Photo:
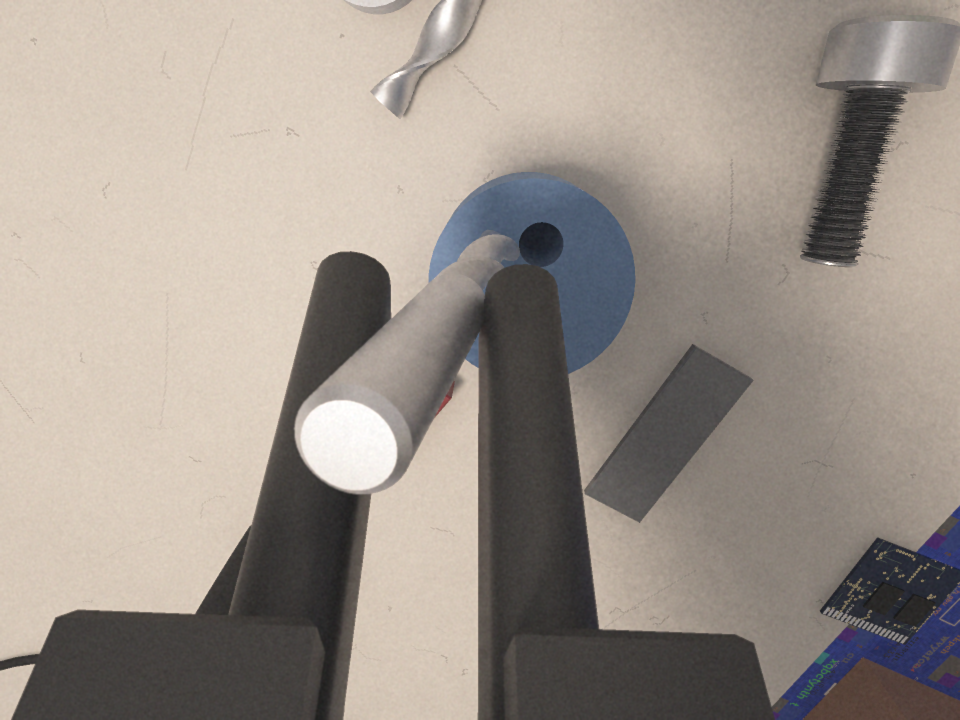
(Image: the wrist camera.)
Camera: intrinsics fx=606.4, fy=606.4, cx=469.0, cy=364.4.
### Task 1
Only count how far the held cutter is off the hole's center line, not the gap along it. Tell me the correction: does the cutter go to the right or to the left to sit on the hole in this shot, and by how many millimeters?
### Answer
To the right, 11.2 millimeters

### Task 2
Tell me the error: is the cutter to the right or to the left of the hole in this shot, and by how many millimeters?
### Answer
To the left, 11.2 millimeters

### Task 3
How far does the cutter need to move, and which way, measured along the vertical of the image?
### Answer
0.7 mm toward the bottom

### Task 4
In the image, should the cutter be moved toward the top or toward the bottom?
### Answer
Bottom

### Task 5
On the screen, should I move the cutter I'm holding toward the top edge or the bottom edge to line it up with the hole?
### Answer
bottom

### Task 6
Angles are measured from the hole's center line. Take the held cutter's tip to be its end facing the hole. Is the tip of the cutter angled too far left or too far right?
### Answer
Too far right

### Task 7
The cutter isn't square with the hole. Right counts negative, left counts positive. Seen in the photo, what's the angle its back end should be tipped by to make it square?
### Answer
-7.2°
